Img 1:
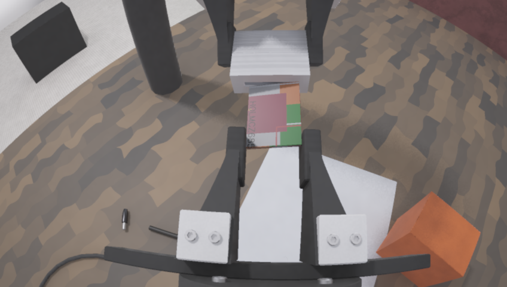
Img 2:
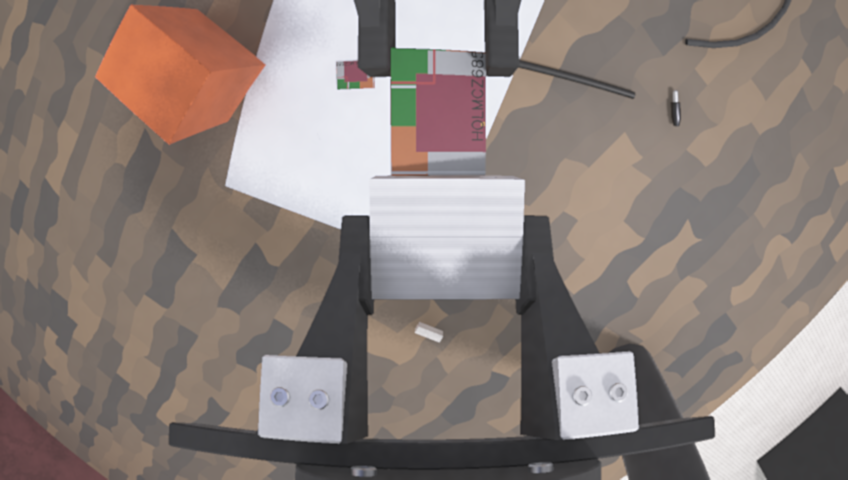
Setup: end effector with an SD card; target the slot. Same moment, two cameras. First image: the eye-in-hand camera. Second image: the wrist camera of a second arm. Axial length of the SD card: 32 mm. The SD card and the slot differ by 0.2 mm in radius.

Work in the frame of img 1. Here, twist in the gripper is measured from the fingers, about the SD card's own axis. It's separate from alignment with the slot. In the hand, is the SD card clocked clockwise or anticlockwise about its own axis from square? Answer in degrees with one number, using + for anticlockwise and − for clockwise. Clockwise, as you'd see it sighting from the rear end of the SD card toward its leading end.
14
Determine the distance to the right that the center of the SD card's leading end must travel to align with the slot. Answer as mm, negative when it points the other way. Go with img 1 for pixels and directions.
-2
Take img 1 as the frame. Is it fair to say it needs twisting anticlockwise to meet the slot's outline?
No
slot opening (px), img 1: (270, 84)
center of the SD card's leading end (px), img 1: (274, 84)
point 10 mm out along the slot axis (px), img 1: (270, 102)
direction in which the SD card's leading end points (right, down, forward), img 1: [0.04, -0.92, 0.38]
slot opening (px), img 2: (445, 176)
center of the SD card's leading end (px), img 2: (438, 175)
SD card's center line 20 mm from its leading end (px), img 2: (438, 96)
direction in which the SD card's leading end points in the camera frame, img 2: [0.00, 0.98, 0.20]
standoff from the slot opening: 0 mm
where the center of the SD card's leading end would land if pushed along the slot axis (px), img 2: (438, 176)
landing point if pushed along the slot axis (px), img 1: (274, 84)
